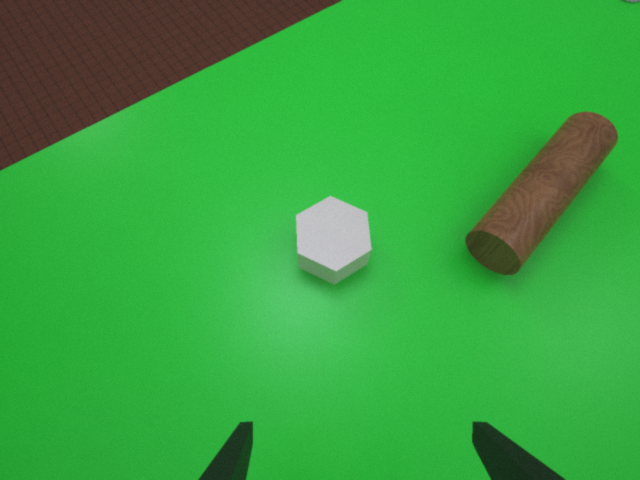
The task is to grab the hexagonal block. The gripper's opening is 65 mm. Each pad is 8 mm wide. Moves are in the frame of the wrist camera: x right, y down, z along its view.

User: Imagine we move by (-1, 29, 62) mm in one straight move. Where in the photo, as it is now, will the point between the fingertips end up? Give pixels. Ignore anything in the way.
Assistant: (346, 438)

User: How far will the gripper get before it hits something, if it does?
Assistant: All the way
